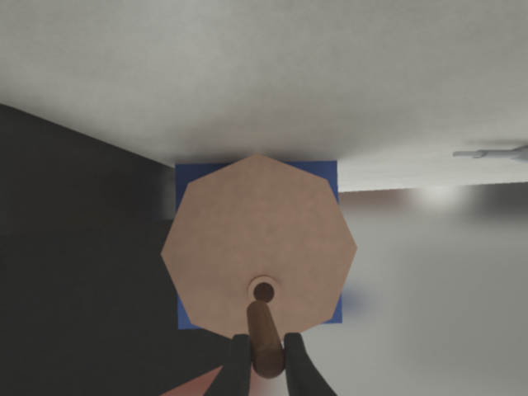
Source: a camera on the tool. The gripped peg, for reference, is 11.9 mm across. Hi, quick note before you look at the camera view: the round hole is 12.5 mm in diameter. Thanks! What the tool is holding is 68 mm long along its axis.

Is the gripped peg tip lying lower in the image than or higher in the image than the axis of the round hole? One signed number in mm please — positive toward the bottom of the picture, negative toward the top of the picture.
+3.6
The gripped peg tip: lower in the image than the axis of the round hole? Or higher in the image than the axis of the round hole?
lower
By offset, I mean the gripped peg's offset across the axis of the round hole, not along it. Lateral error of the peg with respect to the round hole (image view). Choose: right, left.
Left
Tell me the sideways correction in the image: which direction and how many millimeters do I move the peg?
Right, 3.9 mm
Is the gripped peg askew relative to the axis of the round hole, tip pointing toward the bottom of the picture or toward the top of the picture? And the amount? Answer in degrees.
1 degree down
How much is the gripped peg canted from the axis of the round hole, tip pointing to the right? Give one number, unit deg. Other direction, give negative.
-3
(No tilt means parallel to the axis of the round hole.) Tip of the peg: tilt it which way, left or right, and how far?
3° to the right
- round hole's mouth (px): [263, 292]
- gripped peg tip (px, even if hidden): [257, 311]
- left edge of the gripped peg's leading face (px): [248, 311]
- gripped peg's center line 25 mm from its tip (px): [261, 325]
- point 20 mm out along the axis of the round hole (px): [265, 301]
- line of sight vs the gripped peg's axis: 14 degrees
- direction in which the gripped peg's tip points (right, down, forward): [-0.07, 0.05, 1.00]
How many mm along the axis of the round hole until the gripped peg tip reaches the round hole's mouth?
Unclear when looking along the axis: about 15 to 39 mm. A side view would help.
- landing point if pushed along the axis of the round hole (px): [257, 299]
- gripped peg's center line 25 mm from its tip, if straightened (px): [258, 326]
